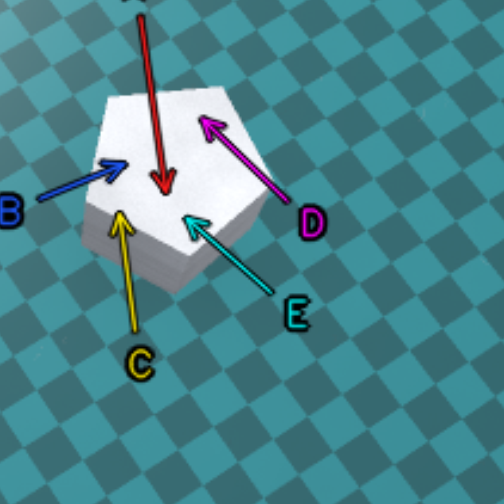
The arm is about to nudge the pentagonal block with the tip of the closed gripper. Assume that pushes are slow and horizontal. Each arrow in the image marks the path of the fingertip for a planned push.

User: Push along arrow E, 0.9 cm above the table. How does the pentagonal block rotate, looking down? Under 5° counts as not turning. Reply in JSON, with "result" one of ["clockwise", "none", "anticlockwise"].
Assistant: {"result": "none"}
